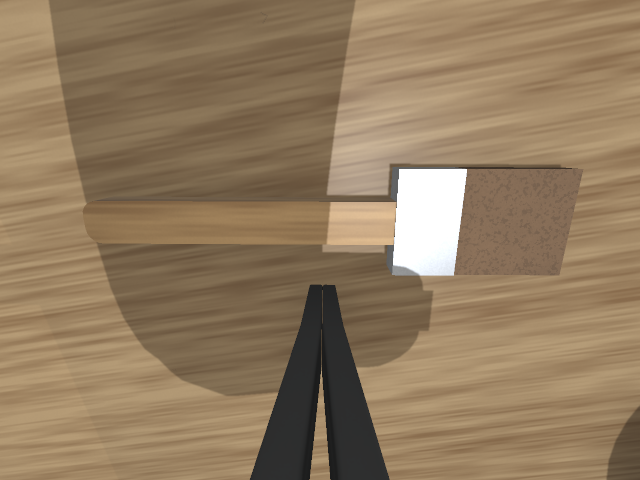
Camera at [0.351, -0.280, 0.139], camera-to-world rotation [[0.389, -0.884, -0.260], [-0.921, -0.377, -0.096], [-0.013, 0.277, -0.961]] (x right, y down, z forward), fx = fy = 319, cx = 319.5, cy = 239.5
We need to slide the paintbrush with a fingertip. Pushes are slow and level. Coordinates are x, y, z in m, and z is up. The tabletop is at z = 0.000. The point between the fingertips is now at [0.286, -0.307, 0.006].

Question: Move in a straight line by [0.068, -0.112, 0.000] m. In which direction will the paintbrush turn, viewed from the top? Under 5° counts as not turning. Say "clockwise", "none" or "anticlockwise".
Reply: none
